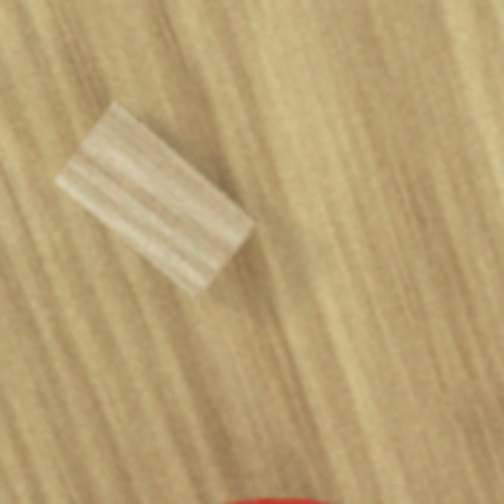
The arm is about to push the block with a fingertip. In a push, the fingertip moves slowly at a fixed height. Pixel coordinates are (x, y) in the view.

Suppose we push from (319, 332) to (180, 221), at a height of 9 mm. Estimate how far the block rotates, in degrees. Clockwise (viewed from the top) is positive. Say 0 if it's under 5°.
0
